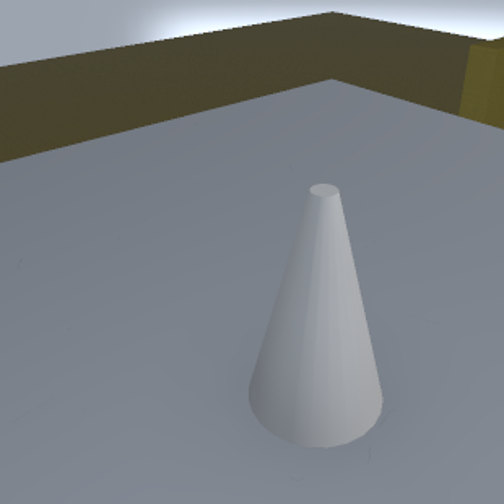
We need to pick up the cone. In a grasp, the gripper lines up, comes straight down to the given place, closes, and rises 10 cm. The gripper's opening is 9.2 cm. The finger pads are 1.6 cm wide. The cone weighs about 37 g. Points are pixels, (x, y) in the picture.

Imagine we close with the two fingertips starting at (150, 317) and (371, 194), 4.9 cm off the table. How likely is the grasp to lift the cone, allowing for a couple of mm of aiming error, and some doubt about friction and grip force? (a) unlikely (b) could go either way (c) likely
a
